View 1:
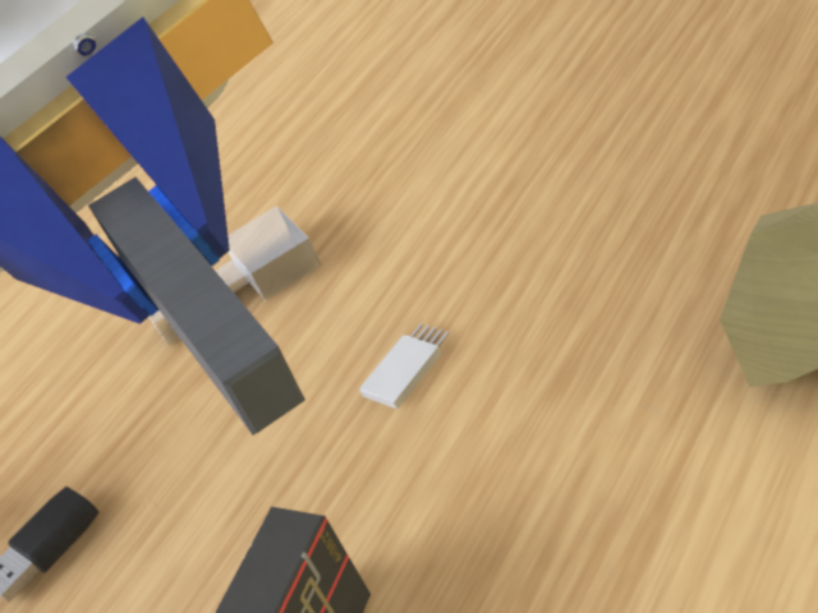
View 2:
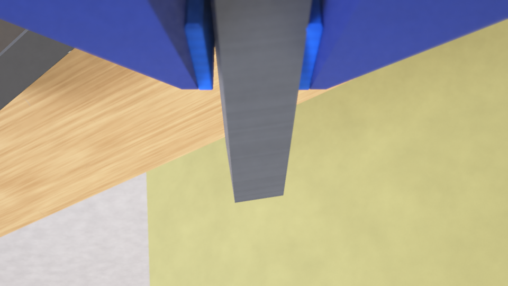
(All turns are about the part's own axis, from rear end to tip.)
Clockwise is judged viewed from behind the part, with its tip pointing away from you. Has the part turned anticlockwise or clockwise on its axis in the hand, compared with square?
anticlockwise
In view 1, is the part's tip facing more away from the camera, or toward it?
toward
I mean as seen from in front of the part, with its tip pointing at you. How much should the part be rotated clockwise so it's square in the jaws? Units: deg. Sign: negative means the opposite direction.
-9
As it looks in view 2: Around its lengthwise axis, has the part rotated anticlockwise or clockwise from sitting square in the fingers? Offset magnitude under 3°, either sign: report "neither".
anticlockwise
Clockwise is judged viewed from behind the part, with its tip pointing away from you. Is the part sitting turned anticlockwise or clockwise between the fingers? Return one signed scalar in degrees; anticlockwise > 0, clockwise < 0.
9
